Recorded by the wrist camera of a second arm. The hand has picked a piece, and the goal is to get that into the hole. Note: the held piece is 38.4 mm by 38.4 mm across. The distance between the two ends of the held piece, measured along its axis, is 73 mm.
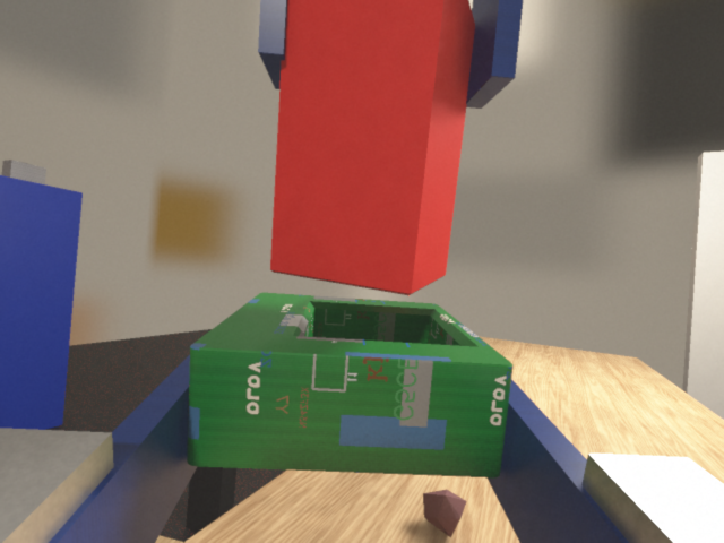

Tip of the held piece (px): [365, 274]
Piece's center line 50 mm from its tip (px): [382, 91]
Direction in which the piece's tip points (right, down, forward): [-0.09, 0.98, 0.15]
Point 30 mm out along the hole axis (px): [386, 217]
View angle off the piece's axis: 81°
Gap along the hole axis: 13 mm
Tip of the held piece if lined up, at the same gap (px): [382, 275]
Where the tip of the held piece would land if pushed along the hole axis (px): [362, 319]
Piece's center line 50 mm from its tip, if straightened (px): [379, 94]

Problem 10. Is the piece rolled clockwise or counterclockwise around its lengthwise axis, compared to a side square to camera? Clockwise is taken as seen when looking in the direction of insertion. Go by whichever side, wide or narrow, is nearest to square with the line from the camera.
Clockwise

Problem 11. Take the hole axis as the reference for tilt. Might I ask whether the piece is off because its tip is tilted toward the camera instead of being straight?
No

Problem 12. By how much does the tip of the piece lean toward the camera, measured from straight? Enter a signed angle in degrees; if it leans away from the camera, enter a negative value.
-3°

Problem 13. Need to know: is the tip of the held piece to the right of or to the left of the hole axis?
Left

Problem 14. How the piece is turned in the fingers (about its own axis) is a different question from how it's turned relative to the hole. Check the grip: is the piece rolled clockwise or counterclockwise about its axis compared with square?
Clockwise

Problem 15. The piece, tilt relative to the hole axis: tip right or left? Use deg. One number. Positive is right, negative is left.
-1

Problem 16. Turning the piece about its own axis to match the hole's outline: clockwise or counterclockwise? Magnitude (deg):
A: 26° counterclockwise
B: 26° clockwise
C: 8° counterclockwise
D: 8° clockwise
A

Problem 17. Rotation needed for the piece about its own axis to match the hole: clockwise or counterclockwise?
Counterclockwise
